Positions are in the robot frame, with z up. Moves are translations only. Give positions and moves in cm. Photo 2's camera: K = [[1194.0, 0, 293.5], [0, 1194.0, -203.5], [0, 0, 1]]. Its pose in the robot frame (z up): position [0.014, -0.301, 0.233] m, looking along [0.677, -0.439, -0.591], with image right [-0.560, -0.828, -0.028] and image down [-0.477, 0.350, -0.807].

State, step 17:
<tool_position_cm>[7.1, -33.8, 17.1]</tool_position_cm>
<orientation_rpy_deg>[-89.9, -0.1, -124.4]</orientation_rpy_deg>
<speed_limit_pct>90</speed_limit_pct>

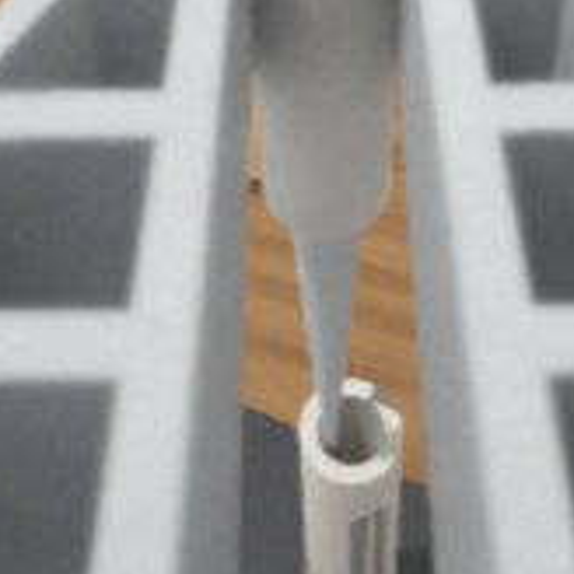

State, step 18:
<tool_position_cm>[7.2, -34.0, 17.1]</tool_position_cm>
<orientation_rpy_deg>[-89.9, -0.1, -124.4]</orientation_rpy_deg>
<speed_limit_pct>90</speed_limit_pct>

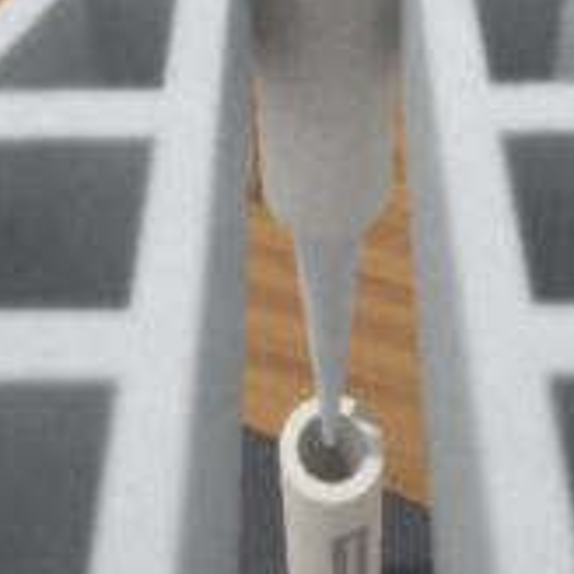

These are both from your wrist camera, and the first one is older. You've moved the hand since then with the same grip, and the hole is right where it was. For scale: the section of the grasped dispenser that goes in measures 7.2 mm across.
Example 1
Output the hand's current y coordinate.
-34.0 cm
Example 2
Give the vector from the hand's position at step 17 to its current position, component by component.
[0.1, -0.2, 0.0]
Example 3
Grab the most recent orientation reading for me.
[-89.9, -0.1, -124.4]
